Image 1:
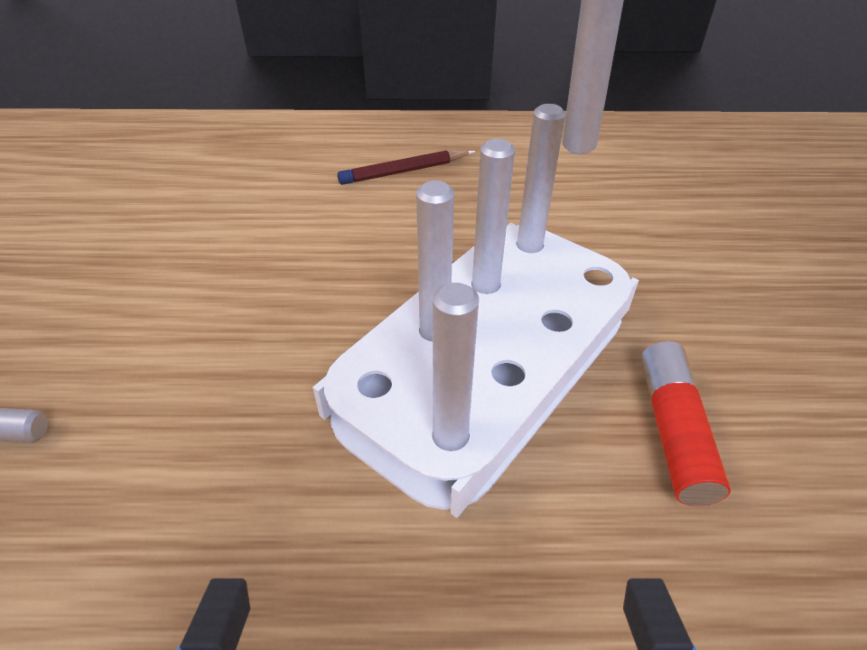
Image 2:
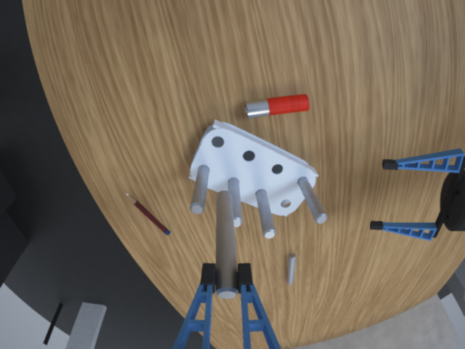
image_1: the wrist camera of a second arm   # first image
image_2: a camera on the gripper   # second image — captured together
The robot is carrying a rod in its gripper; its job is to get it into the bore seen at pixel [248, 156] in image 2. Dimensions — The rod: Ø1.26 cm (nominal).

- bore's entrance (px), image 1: (556, 320)
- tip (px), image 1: (578, 147)
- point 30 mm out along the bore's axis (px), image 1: (568, 265)
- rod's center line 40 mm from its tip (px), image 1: (596, 35)
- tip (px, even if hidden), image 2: (224, 195)
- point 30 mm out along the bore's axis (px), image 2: (251, 170)
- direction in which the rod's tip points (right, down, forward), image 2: [-0.03, -0.53, 0.84]
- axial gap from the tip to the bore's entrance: 64.8 mm
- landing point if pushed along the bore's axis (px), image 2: (224, 159)
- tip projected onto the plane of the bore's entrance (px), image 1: (553, 279)
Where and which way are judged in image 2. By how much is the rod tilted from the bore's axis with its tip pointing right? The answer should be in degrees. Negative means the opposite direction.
-1
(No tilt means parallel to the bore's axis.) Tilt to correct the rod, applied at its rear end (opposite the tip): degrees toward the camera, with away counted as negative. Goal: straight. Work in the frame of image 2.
2°
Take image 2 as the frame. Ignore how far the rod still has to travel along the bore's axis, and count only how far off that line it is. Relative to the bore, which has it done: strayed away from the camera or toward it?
away
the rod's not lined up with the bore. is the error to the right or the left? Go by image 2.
to the left
